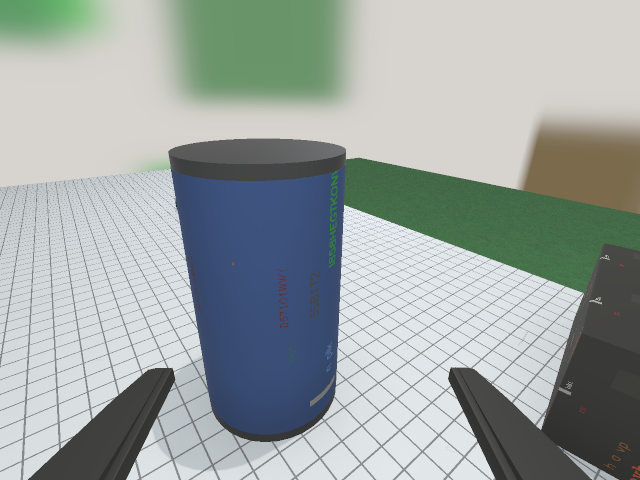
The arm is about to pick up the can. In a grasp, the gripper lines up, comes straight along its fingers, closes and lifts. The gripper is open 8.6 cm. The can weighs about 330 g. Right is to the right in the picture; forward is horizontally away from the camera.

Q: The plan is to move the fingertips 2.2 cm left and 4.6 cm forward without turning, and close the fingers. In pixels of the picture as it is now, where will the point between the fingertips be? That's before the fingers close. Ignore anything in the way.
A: [266, 292]

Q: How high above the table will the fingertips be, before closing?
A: 6.1 cm

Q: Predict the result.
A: It's held firmly, and lifts cleanly.
